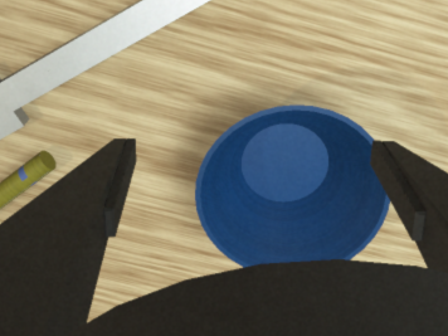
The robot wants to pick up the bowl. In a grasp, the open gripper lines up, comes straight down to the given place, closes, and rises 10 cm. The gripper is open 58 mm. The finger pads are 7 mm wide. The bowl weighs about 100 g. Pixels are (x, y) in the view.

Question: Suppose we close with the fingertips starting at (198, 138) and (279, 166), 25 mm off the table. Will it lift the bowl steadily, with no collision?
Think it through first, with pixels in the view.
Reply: Way in: clear.
The fingers overlap it by 21 mm from their tips.
Width at the pads: 17 mm
Once gripped, the pads press on it about 20° from head-on.
Weight: about 100 g
Center of mass: (287, 175), 55 mm horizontally from the middle of where it's gripped
That's more twist than the pads can resist.
Answer: No
